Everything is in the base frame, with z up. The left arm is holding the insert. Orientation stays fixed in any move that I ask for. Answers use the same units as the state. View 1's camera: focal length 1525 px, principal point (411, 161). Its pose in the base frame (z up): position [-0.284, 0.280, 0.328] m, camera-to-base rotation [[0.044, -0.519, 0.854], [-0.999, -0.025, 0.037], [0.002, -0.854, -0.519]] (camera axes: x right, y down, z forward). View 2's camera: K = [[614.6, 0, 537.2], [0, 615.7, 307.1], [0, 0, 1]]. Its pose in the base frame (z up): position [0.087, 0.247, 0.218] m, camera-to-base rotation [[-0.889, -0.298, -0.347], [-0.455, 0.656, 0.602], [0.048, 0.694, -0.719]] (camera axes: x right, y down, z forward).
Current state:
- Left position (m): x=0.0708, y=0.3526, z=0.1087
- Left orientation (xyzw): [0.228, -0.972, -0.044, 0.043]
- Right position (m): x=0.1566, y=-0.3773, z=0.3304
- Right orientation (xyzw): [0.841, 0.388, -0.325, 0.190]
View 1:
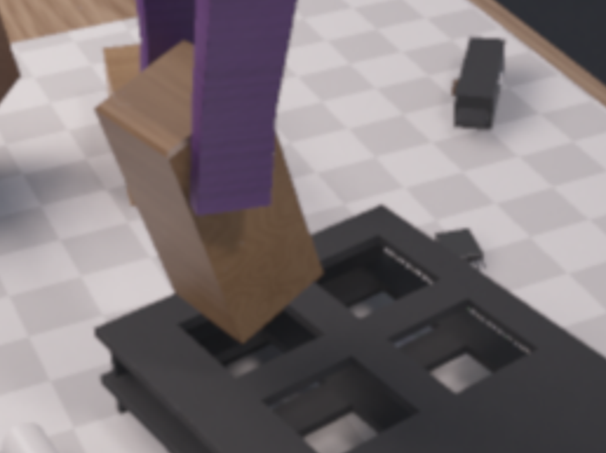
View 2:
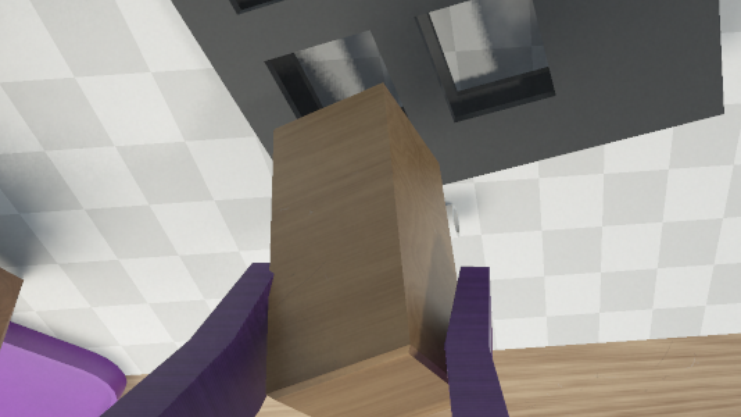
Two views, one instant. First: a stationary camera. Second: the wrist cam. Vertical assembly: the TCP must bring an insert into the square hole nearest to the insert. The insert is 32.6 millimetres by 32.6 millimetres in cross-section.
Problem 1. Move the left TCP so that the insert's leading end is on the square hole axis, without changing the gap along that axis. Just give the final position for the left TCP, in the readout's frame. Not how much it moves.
x=0.0798, y=0.3544, z=0.1087
